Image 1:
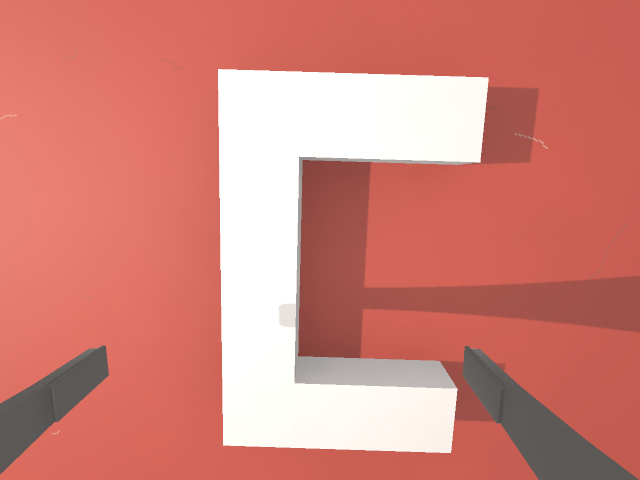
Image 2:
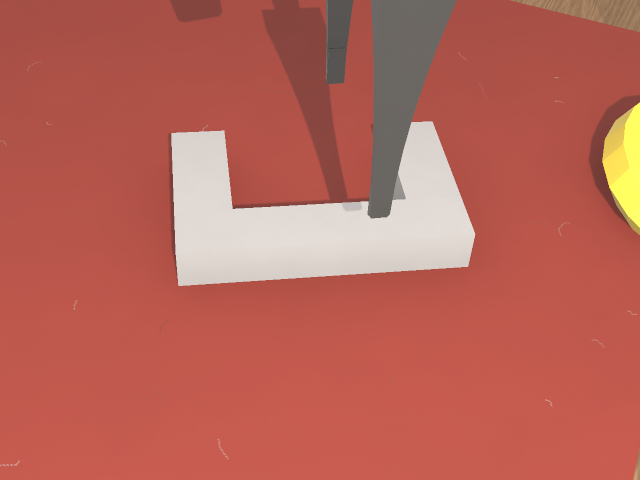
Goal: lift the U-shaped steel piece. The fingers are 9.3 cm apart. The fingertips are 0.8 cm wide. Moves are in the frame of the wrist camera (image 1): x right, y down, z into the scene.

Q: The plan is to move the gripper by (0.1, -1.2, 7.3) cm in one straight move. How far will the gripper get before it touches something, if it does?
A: About 5.7 cm
